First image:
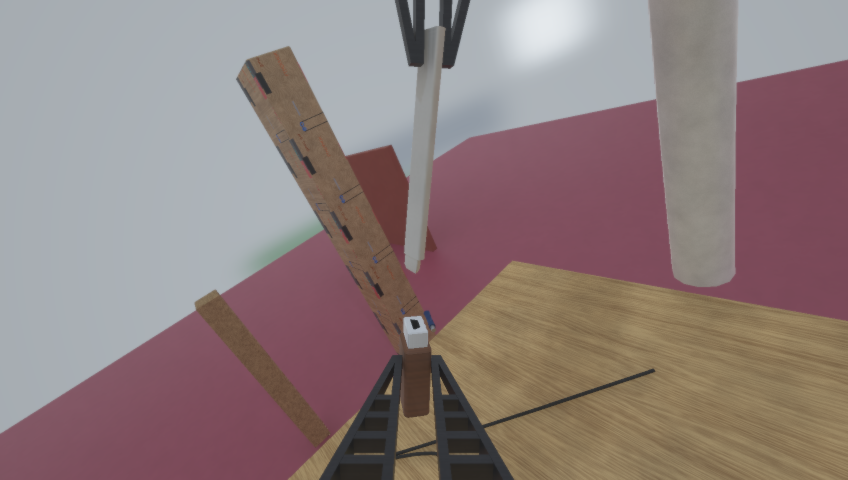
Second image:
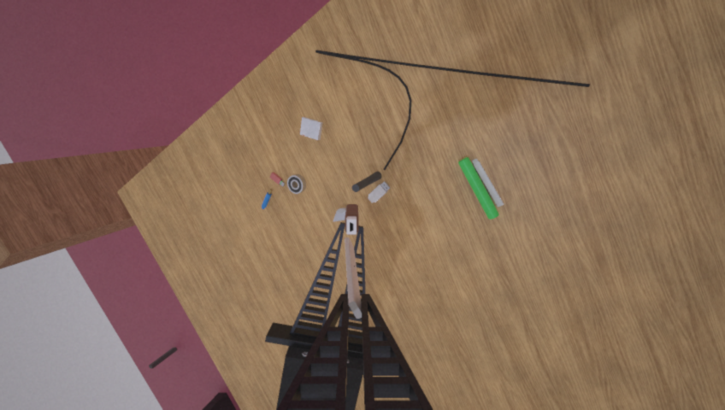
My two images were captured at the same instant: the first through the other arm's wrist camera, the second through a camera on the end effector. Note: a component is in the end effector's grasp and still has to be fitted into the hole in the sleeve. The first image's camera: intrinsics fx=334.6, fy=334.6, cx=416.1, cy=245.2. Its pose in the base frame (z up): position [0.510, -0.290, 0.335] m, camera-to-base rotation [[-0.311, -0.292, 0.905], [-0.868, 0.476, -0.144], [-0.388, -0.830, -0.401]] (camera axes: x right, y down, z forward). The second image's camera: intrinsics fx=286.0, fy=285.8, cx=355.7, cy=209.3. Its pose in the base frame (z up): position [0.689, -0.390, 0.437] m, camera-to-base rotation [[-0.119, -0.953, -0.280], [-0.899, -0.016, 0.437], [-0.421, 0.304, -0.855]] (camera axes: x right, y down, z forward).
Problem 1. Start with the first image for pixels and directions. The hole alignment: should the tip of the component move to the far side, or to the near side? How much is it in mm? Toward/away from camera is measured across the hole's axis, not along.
1.7 mm to the far side

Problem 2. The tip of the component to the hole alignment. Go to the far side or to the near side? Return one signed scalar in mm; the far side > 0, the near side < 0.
1.7

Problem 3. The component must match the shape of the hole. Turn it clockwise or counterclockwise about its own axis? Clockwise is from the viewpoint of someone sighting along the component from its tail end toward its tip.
Clockwise

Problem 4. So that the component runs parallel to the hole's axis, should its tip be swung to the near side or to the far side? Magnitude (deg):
0 degrees

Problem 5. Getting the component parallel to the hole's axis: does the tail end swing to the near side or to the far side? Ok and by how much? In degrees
0 degrees

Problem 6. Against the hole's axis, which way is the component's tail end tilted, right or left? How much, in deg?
4 degrees right
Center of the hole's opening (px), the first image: (415, 324)
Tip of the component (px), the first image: (412, 270)
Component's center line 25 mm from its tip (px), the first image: (418, 201)
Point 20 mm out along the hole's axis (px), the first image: (416, 275)
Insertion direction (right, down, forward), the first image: [-0.02, 0.95, 0.30]
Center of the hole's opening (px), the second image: (351, 227)
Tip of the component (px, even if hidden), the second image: (348, 240)
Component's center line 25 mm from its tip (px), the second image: (350, 257)
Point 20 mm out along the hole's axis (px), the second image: (351, 236)
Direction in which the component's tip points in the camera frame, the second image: [-0.06, -0.29, 0.95]
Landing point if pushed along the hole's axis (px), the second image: (349, 228)
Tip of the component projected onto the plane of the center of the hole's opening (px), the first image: (411, 326)
